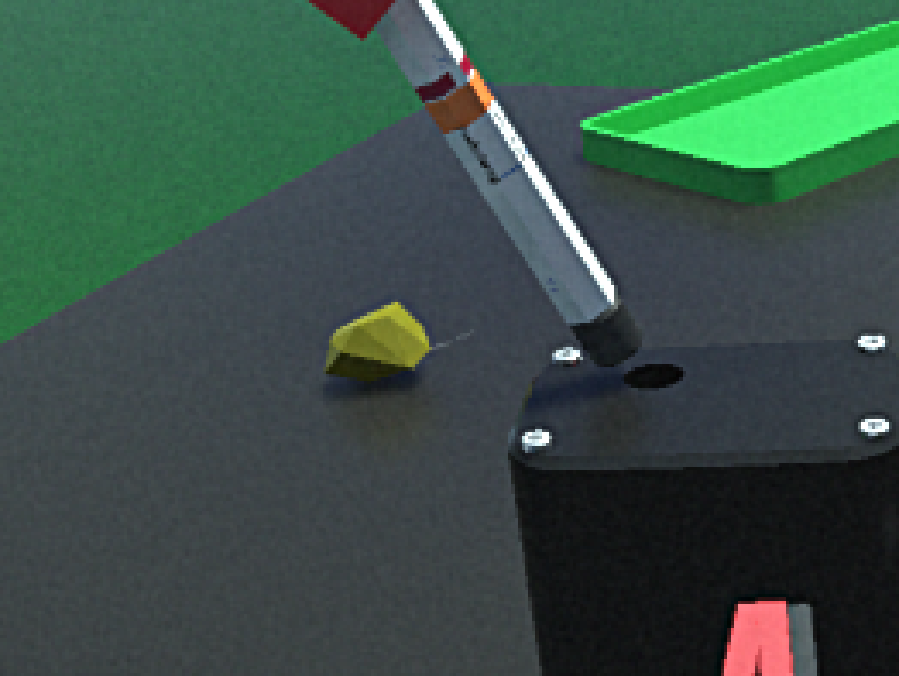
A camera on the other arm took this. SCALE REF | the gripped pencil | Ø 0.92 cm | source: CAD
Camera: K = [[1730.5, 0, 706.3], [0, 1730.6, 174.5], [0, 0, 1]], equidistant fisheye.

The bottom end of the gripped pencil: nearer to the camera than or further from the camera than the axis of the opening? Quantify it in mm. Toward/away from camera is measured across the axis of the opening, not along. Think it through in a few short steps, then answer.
Leading end at (621, 352), opening at (653, 376)
Gap along the axis ≈ 4.1 mm
Pushed straight in, it lands at (623, 376)
Its miss has a component of 3.0 px further from the camera
Scale that way ≈ 2.63 px/mm
Offset = 3.0 / 2.63 = 1.1 mm
Final answer: Further, 1.1 mm

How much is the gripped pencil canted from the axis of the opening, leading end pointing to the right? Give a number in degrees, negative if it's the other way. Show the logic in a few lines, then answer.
Leading end at (621, 352)
50 mm back along its center line: (452, 92)
If it were straight, that would be at (588, 43)
The difference has a component of 139.8 px to the left
At about 6.76 px/mm, that's 139.8 / 6.76 = 20.7 mm
Its top leans asin(20.7 / 50) = 24° that way, so its leading end points to the right
Final answer: 24

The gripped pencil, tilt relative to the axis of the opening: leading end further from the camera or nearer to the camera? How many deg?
Further, 4°
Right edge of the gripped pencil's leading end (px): (641, 341)
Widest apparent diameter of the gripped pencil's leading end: 46 px
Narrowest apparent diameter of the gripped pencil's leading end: 19 px
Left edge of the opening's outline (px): (623, 379)
